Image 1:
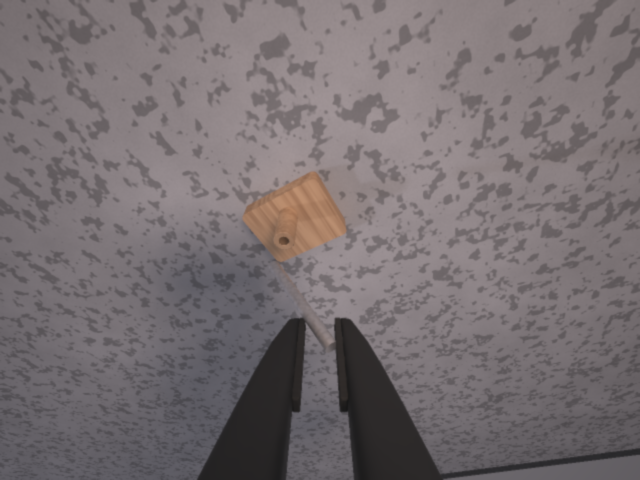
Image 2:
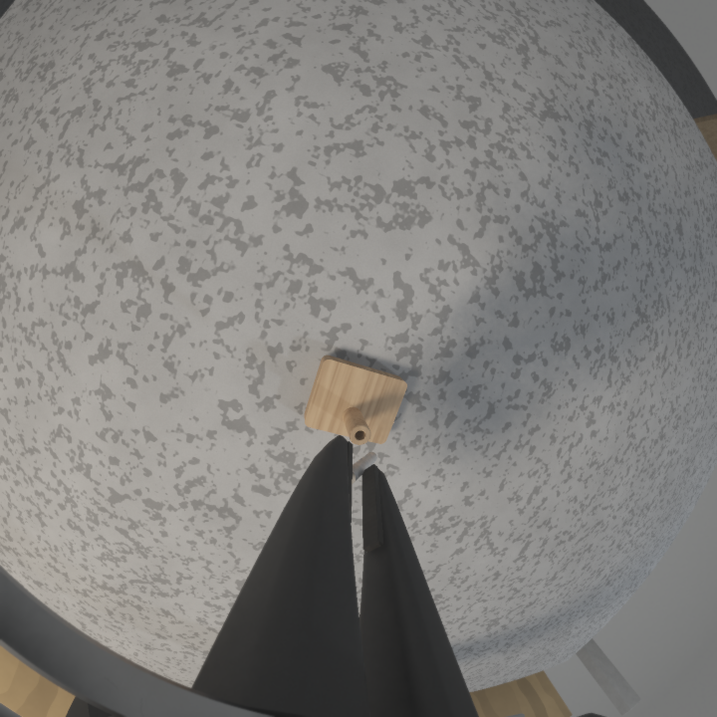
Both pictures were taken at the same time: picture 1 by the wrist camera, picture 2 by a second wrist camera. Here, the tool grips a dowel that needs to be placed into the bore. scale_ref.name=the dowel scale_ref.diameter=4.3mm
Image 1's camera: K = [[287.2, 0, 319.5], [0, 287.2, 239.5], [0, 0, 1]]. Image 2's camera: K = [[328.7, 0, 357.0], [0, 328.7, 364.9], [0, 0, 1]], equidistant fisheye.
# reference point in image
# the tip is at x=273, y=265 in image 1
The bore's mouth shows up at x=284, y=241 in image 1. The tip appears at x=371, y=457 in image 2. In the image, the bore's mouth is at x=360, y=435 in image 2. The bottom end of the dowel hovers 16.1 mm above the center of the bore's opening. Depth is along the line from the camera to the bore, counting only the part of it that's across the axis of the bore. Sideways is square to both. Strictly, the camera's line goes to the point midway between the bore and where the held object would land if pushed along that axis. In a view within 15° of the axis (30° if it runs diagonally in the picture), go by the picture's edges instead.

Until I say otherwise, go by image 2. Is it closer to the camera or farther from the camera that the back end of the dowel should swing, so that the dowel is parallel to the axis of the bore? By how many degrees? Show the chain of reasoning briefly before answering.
Tip at x=371, y=457
30 mm back along its center line: x=357, y=469
If it were straight, that would be at x=392, y=502
The difference has a component of 35.8 px closer to the camera
At about 2.53 px/mm, that's 35.8 / 2.53 = 14.2 mm
Its back end leans asin(14.2 / 30) = 28° that way, so its tip points farther from the camera
So: 28° farther
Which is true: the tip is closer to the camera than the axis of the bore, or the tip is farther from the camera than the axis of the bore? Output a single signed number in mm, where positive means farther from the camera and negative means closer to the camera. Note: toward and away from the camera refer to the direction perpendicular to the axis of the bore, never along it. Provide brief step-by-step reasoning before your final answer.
Image 2: tip at x=371, y=457, bore at x=360, y=435
Image 1: tip at x=273, y=265, bore at x=284, y=241
Let g be the gap along the axis, d the offset away from image 2's camera, and s the offset to the right in image 2
s ≈ 0.8 mm
In image 2 it looks 9.6 mm out along the axis: 0.47 g + 0.88 d - 0.01 s = 9.6
In image 1 it looks 10.1 mm out along the axis: 0.6 g - 0.13 d + 0.79 s = 10.1
Solving: g = 16.3 mm, d = 2.2 mm
So: 2.2
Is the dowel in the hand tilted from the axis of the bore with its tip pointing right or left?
right
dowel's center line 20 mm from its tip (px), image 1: x=296, y=297
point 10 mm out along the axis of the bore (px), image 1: x=281, y=255
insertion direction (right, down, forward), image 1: [0.00, -0.59, 0.81]
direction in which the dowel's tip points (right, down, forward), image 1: [-0.51, -0.50, 0.70]
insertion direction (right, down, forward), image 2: [-0.17, -0.24, 0.96]
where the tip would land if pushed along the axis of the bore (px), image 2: x=363, y=439
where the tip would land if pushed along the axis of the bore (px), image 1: x=278, y=241
